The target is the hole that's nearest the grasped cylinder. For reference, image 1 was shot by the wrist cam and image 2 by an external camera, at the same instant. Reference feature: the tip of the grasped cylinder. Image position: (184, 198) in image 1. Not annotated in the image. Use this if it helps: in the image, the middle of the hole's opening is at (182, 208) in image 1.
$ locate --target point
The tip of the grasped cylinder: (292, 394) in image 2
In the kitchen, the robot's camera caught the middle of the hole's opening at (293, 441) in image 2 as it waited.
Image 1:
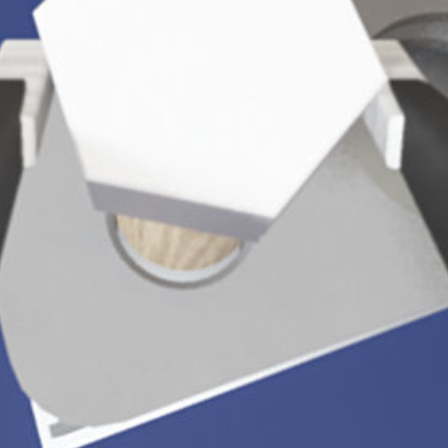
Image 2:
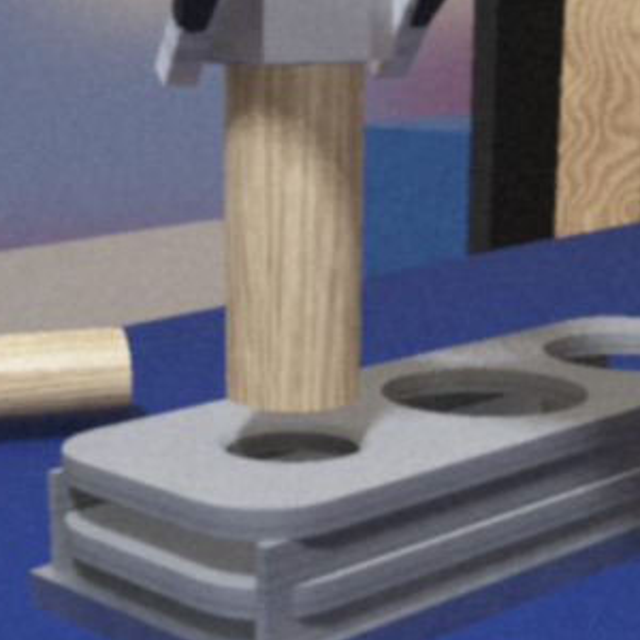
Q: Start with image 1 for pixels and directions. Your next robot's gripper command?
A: It's lined up and straight, so guide it straight in.
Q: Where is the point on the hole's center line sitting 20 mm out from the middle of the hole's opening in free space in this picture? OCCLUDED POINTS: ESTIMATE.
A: (185, 189)
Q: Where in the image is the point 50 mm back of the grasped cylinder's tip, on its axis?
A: (193, 139)
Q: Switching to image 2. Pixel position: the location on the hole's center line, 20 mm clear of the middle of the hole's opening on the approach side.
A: (292, 359)
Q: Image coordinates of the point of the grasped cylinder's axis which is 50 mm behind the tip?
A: (293, 180)
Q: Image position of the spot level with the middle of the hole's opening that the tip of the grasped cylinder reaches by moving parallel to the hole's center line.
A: (293, 441)
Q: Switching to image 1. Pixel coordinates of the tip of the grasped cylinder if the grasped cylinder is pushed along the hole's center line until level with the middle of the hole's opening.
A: (182, 208)
